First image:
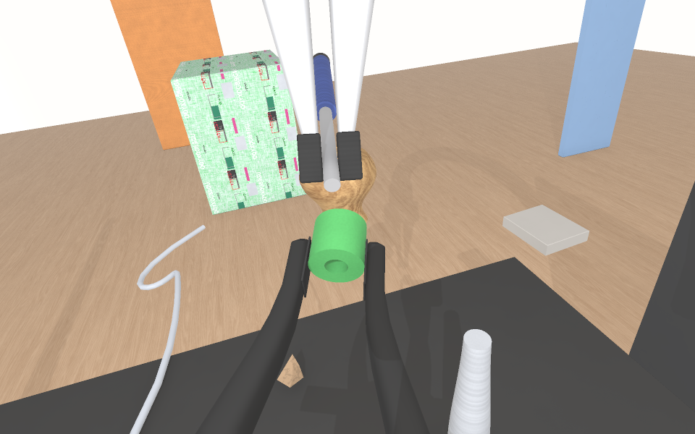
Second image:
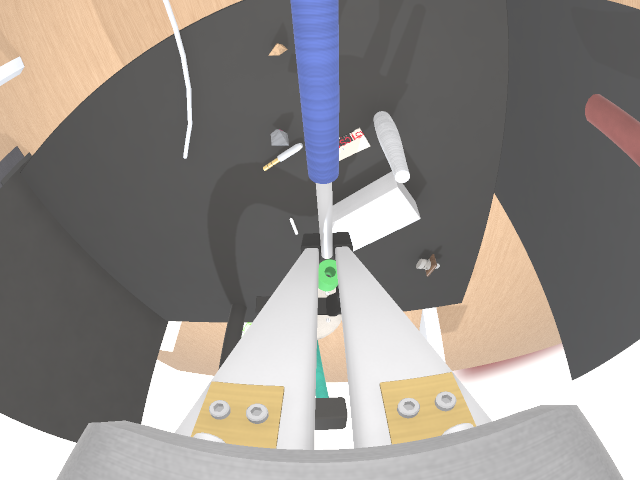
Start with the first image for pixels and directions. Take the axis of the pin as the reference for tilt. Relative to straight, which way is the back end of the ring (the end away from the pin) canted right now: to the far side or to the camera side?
Far side

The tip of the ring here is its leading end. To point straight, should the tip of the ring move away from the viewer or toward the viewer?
away

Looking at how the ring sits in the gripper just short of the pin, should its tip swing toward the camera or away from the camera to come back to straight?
Its tip should swing 7° away from the camera.

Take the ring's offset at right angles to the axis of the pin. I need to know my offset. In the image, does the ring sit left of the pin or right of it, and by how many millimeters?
Right of it, 1.7 mm

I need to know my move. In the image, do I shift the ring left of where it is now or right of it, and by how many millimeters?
Left of it, 1.7 mm

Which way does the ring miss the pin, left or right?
right

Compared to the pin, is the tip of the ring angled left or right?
Right.

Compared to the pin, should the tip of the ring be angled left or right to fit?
Left.
